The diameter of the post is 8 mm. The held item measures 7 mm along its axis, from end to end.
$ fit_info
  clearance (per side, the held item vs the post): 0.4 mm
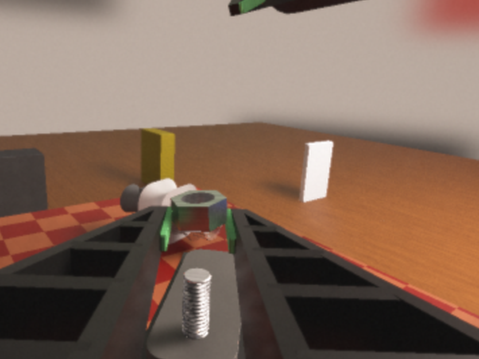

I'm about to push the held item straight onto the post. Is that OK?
Not yet. Swing the held item's upper end 6° right, pivoting on its bottom. Move the held item 3 mm away from the camera. Then guide it straight on.
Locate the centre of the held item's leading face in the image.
[199, 222]
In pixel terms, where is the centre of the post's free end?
[197, 274]
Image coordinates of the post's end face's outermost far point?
[197, 267]
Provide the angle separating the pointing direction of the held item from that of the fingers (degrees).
90°
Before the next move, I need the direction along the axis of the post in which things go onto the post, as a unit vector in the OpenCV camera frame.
[-0.04, 0.96, 0.26]
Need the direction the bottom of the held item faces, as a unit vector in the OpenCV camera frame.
[0.06, 0.96, 0.26]
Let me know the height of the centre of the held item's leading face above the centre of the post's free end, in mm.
17 mm
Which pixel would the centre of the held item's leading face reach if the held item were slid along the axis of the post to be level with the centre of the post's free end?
[197, 280]
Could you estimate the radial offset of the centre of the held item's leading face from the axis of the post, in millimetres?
3 mm
